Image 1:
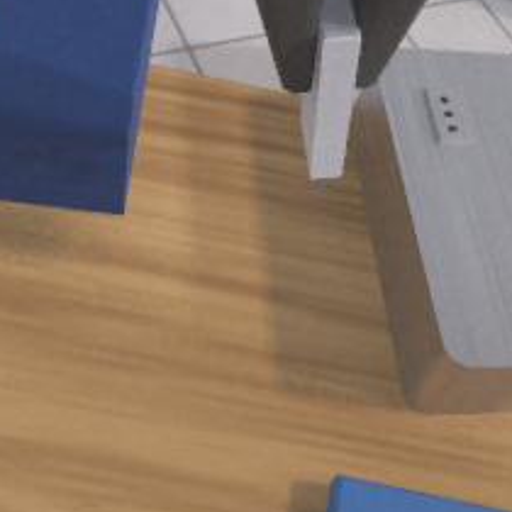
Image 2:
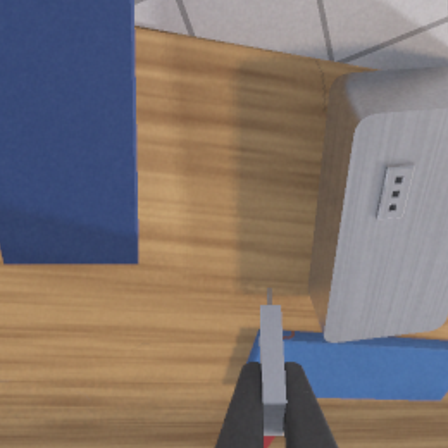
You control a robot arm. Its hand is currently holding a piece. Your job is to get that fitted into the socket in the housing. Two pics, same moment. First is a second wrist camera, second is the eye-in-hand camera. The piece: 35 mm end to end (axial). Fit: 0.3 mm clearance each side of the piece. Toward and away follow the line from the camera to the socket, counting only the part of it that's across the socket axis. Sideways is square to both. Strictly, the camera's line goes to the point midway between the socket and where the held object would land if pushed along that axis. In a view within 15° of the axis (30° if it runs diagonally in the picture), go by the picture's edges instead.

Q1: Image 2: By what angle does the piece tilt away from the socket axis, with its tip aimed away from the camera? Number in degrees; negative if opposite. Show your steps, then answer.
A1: Tip at (269, 300)
30 mm back along its center line: (272, 402)
If it were straight, that would be at (296, 400)
The difference has a component of 6.3 px towards the camera
At about 3.0 px/mm, that's 6.3 / 3.0 = 2.1 mm
Its back end leans asin(2.1 / 30) = 4° that way, so its tip points away from the camera
Answer: 4

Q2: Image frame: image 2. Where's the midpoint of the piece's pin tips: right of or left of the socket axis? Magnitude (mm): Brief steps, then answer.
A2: Tip at (269, 300), socket at (396, 194)
Gap along the axis ≈ 7.2 mm
Pushed straight in, it lands at (263, 281)
Its miss has a component of 155.4 px left
Scale that way ≈ 4.36 px/mm
Offset = 155.4 / 4.36 = 35.6 mm
Answer: 35.6 mm left

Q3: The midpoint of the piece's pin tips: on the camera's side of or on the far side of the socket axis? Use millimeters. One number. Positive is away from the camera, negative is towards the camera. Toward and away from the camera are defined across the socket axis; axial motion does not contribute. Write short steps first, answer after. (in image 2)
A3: Image 2: tip at (269, 300), socket at (396, 194)
Image 1: tip at (317, 177), socket at (448, 113)
Let g be the gap along the axis, d the offset away from image 2's camera, and s the offset to the right in image 2
s ≈ -35.7 mm
In image 2 it looks 4.6 mm out along the axis: 0.64 g + 0.75 d + 0.16 s = 4.6
In image 1 it looks -17.7 mm out along the axis: 0.74 g - 0.37 d + 0.57 s = -17.7
Solving: g = 7.3 mm, d = 7.5 mm
Answer: 7.5

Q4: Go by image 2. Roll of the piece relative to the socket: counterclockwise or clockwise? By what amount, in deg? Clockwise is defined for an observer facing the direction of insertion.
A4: 0°

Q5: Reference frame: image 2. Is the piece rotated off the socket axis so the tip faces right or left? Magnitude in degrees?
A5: 8° right

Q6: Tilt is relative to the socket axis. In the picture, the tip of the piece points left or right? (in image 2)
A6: right

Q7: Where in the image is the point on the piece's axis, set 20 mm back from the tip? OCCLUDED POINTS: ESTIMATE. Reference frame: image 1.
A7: (326, 89)

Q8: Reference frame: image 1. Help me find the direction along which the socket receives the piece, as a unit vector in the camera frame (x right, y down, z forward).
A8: [-0.16, 0.59, 0.79]

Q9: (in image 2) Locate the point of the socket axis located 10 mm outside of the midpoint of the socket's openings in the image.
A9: (411, 220)

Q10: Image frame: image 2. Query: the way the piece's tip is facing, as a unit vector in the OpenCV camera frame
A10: [0.00, -0.75, 0.67]

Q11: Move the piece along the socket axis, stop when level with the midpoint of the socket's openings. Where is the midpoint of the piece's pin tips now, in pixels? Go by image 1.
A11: (307, 204)

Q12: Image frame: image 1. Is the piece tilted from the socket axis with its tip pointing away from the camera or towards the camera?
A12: away

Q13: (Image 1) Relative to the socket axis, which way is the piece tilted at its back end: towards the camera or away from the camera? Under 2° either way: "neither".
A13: towards
